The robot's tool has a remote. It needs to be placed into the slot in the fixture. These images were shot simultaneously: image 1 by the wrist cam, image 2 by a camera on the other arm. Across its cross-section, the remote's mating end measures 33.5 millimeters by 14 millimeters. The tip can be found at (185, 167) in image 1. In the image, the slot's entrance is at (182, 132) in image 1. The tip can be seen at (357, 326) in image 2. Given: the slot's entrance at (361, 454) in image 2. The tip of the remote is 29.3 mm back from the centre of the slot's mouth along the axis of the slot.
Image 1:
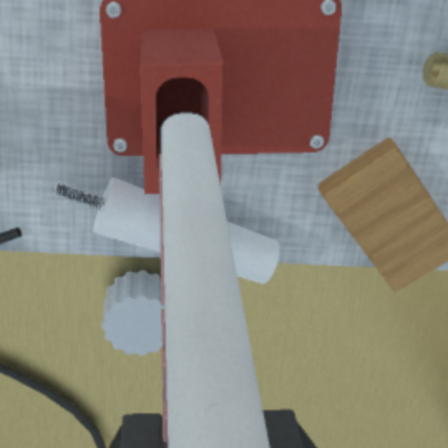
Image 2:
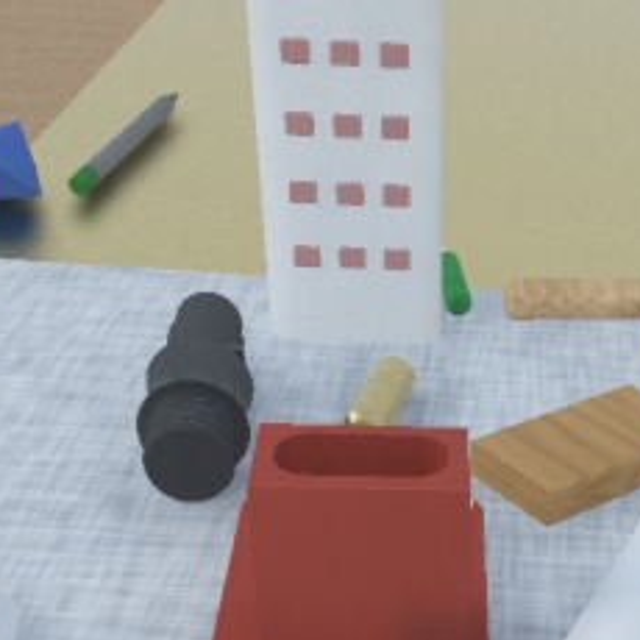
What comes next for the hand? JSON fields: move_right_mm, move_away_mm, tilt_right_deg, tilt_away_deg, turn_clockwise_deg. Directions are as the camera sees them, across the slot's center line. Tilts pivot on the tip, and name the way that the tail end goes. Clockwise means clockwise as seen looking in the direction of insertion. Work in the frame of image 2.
{"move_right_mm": 0.0, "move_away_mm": 0.0, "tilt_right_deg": 0, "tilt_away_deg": 0, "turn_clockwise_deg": 0}
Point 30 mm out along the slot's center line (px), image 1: (185, 168)
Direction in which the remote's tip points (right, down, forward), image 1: [-0.03, -0.46, 0.89]
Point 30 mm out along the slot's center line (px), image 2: (357, 322)
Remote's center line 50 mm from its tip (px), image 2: (347, 60)
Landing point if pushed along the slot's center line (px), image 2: (361, 454)
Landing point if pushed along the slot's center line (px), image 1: (182, 132)
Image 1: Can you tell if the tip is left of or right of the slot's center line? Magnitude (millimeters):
0 mm
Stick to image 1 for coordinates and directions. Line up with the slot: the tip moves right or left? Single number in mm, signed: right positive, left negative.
0
